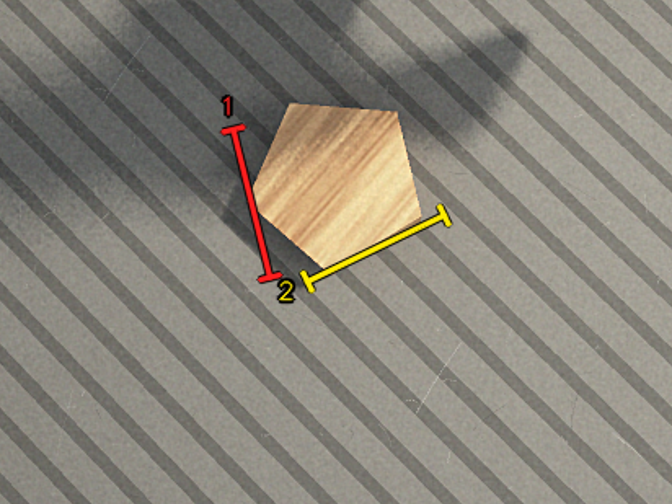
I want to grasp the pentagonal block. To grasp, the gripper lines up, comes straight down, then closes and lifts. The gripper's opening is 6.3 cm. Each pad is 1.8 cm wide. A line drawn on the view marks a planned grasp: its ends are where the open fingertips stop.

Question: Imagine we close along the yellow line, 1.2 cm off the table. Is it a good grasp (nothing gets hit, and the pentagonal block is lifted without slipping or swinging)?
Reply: Yes.
